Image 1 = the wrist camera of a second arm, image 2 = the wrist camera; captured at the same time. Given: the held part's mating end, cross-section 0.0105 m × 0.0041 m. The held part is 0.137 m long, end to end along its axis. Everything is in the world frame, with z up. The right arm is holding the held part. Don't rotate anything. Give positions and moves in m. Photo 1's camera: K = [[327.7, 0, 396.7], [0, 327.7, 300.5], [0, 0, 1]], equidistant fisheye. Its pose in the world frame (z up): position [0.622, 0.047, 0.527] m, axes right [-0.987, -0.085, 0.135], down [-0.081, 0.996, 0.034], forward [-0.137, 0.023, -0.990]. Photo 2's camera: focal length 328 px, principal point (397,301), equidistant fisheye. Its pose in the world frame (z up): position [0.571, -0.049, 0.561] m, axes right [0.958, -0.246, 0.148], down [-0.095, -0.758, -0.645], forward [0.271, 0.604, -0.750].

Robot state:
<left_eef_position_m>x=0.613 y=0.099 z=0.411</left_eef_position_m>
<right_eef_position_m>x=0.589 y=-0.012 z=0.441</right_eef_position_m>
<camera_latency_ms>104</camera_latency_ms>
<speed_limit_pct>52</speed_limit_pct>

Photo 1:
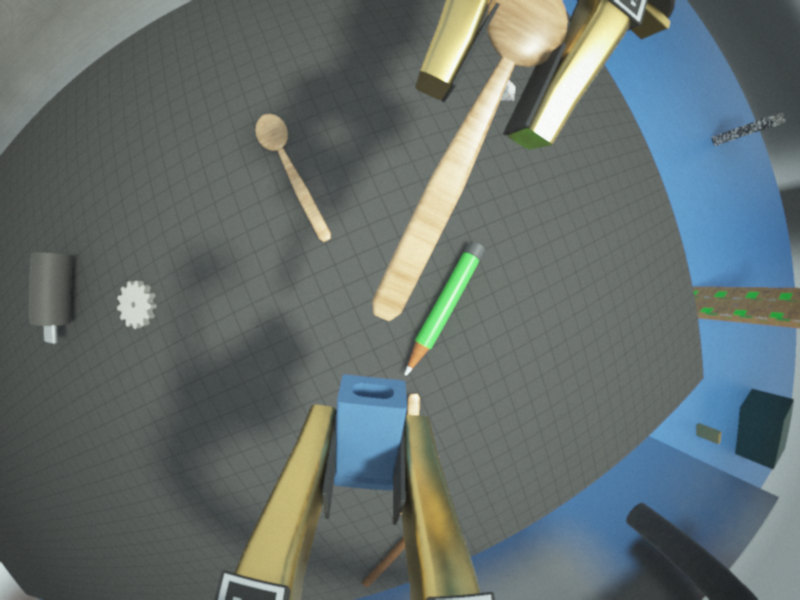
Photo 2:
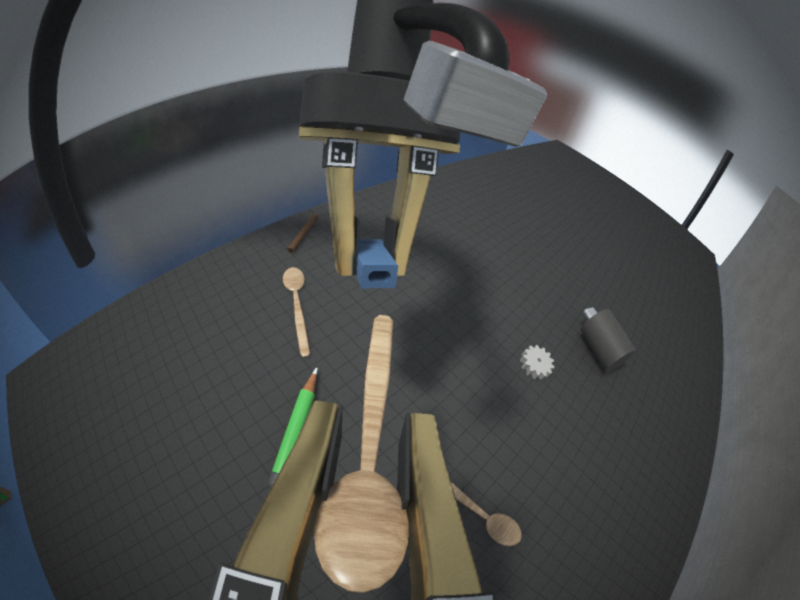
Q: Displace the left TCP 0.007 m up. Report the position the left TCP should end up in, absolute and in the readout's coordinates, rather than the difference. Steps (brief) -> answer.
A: Now at x=0.613 y=0.099 z=0.411
Move by x=0.000 y=0.000 z=0.007
x: 0.613 + 0.000 = 0.613
y: 0.099 + 0.000 = 0.099
z: 0.411 + 0.007 = 0.418
So: x=0.613 y=0.099 z=0.418
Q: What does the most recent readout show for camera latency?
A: 104 ms
